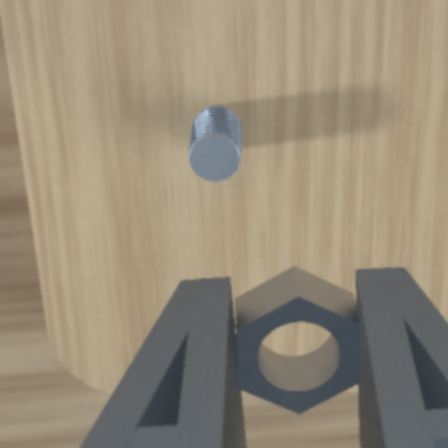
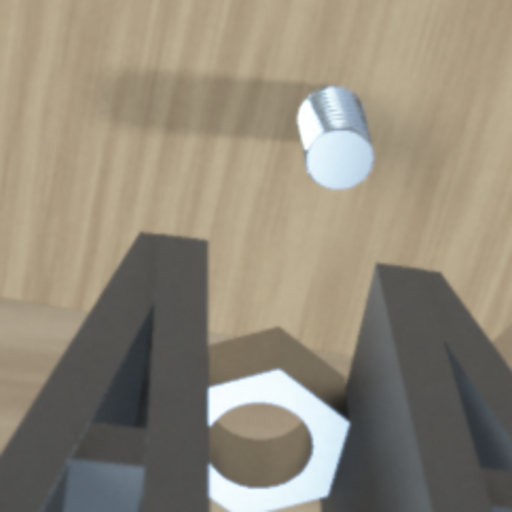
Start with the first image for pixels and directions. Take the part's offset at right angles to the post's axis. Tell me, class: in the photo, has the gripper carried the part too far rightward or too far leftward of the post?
It has carried it too far rightward.

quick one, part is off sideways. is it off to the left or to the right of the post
to the right

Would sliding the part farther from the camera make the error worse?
No

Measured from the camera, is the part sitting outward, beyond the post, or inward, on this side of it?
Inward

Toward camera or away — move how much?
1.0 mm away from the camera.
